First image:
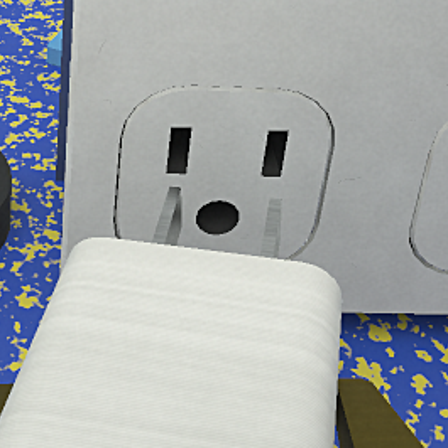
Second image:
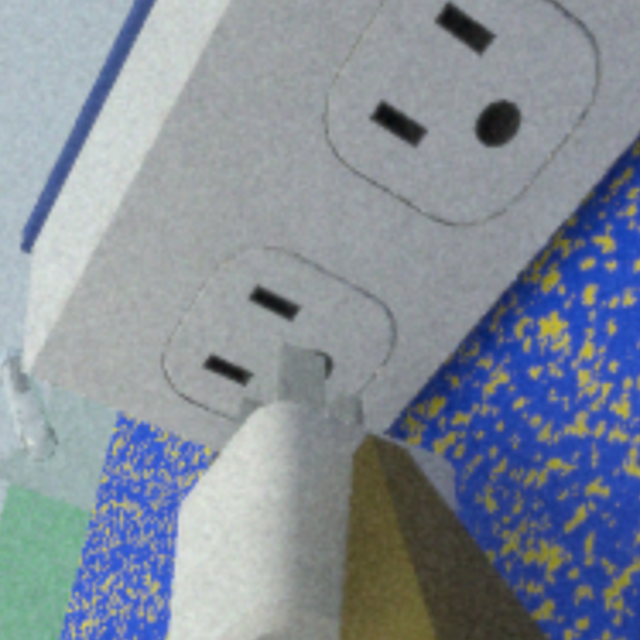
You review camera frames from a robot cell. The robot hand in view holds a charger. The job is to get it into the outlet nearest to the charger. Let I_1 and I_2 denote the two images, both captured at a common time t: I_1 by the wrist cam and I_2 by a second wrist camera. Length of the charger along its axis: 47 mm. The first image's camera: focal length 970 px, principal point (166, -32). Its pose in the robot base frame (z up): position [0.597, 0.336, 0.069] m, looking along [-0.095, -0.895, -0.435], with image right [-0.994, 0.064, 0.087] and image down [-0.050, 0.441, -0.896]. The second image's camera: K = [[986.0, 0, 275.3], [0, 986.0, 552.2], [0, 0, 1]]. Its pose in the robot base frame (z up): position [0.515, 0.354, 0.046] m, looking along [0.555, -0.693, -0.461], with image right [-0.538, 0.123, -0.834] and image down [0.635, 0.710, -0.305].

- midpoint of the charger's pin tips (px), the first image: (225, 242)
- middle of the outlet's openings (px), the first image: (222, 183)
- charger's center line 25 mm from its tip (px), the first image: (190, 399)
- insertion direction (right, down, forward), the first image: [-0.06, -0.44, 0.90]
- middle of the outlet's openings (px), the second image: (280, 351)
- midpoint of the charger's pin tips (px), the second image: (311, 389)
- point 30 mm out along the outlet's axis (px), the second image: (311, 488)
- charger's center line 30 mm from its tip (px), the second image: (311, 570)
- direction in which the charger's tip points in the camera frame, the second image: [0.02, -0.85, 0.52]
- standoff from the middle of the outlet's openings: 6.6 mm
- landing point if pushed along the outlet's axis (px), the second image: (305, 363)
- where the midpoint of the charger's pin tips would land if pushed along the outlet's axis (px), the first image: (219, 208)

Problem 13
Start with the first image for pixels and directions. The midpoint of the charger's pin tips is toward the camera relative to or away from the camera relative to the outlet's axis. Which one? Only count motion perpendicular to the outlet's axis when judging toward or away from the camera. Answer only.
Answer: away

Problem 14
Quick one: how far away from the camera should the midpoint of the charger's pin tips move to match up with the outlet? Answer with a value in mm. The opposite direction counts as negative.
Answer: -4.2

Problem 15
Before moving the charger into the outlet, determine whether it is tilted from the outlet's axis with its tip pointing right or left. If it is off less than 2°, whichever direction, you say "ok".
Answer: right

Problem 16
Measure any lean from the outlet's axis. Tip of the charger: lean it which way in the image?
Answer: Left

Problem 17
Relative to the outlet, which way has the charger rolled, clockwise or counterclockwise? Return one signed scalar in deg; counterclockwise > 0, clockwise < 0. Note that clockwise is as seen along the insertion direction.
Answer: 6

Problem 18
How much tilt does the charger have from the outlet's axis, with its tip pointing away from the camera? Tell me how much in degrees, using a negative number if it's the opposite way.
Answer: 4

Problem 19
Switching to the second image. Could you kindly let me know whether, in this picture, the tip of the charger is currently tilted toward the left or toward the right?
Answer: The tip is tilted toward the right.

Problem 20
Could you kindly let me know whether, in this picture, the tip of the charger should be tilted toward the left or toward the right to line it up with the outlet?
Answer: The tip should be tilted toward the left.

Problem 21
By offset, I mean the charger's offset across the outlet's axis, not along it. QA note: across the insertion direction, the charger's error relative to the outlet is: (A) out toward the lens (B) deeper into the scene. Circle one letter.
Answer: B

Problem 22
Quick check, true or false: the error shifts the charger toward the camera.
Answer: False
